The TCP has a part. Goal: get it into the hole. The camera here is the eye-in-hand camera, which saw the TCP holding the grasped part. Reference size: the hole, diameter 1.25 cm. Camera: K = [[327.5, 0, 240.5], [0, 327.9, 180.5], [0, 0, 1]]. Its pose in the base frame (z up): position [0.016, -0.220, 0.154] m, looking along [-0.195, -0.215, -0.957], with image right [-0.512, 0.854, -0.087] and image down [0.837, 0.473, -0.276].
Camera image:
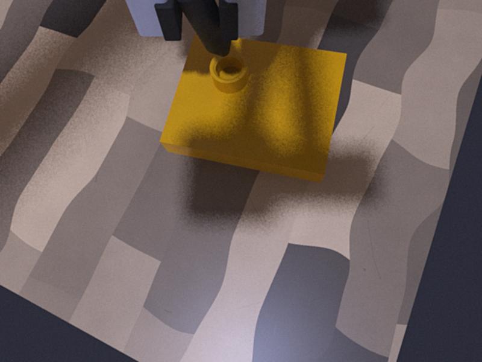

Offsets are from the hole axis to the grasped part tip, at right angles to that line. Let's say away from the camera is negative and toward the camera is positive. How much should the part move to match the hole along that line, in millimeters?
-2.6 mm
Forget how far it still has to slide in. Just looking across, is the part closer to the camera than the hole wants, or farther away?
closer
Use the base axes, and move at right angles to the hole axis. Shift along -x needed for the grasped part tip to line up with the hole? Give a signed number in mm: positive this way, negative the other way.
2.3
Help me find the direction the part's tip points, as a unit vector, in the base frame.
[-0.12, 0.17, -0.98]
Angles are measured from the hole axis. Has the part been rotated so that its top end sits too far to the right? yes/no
no
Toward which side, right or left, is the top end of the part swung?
left
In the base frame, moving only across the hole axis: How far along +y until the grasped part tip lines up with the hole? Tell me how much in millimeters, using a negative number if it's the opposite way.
-1.3
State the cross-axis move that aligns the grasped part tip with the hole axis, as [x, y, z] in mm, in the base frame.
[-2.3, -1.3, 0.0]
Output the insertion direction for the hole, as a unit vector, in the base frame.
[0.00, 0.00, -1.00]
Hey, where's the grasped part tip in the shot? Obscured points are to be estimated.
(224, 51)
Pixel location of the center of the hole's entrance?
(228, 66)
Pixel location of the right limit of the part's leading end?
(229, 49)
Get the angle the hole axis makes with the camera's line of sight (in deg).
36
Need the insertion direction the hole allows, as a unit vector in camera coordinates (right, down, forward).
[0.09, 0.28, 0.96]
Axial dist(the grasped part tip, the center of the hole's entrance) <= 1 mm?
No
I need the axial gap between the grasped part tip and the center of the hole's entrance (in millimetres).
14.0
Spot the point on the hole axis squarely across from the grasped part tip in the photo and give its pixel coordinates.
(224, 46)
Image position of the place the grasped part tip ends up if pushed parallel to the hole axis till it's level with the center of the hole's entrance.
(228, 71)
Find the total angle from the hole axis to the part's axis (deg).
12
